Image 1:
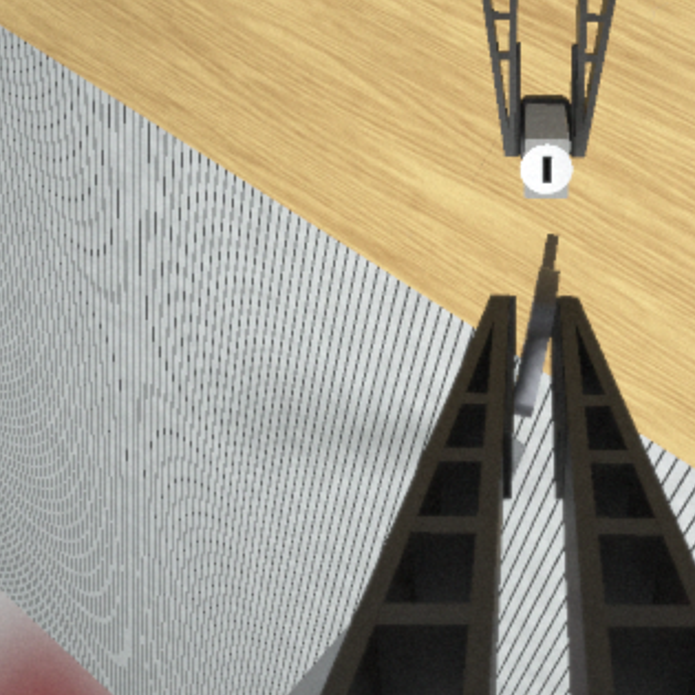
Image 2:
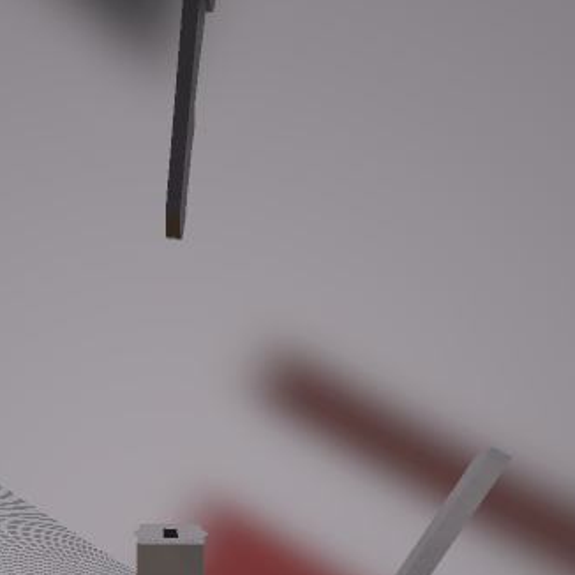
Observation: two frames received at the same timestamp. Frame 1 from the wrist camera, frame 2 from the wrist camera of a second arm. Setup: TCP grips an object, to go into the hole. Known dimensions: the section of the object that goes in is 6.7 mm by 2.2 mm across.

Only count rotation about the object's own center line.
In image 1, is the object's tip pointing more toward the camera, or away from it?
away

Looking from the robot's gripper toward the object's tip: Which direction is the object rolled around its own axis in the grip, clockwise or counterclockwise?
clockwise
